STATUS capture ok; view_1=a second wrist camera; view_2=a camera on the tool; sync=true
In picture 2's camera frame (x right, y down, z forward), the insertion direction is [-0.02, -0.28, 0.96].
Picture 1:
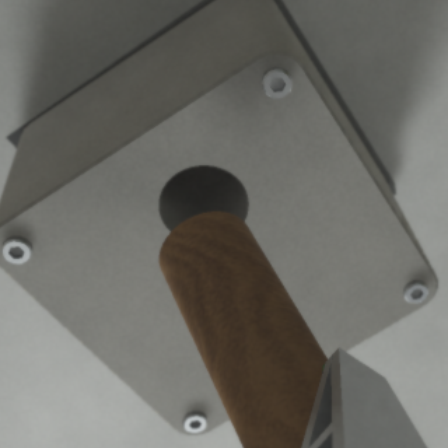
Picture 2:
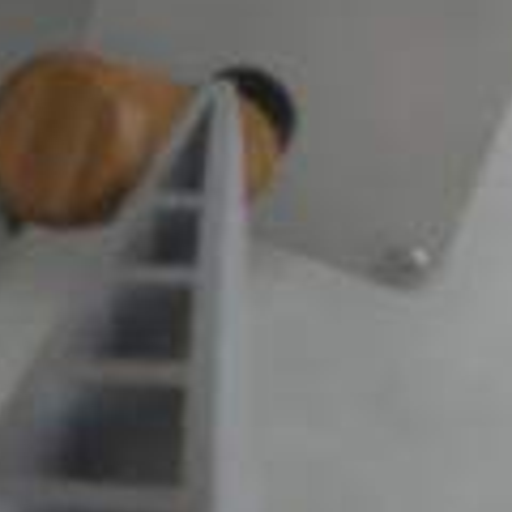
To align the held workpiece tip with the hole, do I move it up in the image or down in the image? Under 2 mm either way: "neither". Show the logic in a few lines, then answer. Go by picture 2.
Tip at (224, 153), hole at (244, 118)
Gap along the axis ≈ 14.9 mm
Pushed straight in, it lands at (245, 125)
Its miss has a component of 6.8 px down in the image
Scale that way ≈ 6.27 px/mm
Offset = 6.8 / 6.27 = 1.1 mm
So: neither

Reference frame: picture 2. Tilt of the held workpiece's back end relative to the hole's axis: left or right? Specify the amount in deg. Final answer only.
left, 1 deg

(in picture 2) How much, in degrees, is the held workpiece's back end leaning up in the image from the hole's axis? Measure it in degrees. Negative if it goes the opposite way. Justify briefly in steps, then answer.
Tip at (224, 153)
50 mm back along its center line: (96, 143)
If it were straight, that would be at (113, 299)
The difference has a component of 148.6 px up in the image
At about 9.68 px/mm, that's 148.6 / 9.68 = 15.4 mm
Its back end leans asin(15.4 / 50) = 18° that way, so its tip points down in the image
So: 18
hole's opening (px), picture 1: (204, 206)
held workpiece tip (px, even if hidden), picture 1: (203, 244)
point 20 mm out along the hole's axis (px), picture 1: (210, 262)
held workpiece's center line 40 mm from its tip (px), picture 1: (296, 420)
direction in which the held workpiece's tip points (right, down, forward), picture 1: [-0.44, -0.63, 0.64]
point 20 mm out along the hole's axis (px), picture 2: (214, 156)
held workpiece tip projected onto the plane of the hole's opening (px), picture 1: (198, 203)
